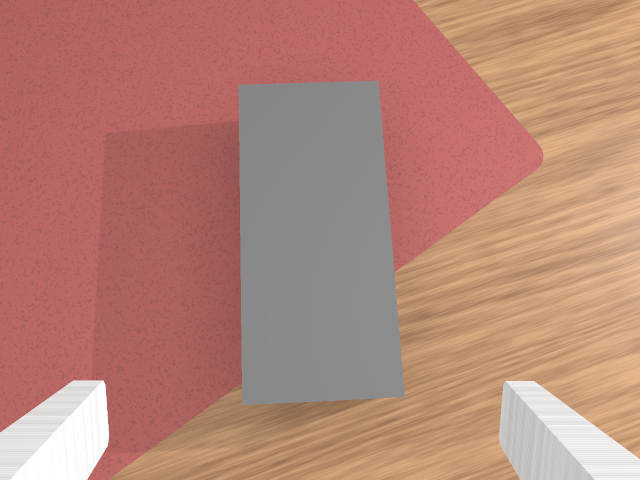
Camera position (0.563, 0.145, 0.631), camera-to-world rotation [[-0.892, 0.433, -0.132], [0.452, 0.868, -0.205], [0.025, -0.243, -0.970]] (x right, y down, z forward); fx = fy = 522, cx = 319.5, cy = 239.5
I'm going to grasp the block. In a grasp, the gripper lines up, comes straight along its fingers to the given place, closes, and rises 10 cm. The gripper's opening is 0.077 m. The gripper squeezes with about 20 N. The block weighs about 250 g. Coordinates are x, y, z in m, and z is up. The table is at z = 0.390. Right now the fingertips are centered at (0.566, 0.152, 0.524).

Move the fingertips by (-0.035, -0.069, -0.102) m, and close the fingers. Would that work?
Yes.

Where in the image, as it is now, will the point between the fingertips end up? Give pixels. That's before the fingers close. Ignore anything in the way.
(307, 200)

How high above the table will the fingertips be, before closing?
0.032 m

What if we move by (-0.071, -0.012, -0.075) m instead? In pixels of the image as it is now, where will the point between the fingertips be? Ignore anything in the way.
(468, 270)

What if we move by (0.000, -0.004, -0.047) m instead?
(300, 386)
